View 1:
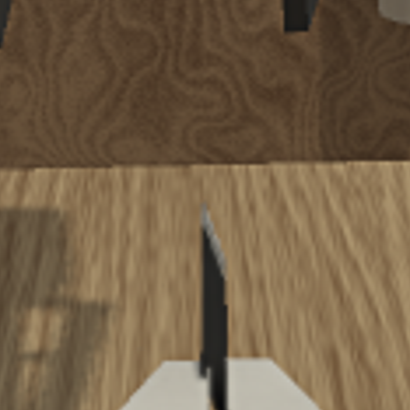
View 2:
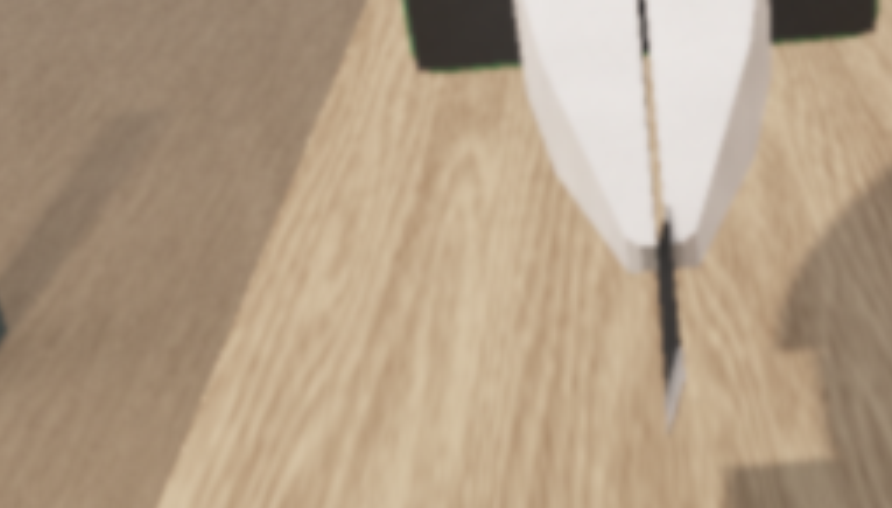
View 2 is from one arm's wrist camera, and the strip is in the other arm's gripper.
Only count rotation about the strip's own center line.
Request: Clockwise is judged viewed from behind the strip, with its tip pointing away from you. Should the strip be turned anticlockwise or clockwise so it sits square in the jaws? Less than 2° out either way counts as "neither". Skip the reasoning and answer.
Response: Clockwise
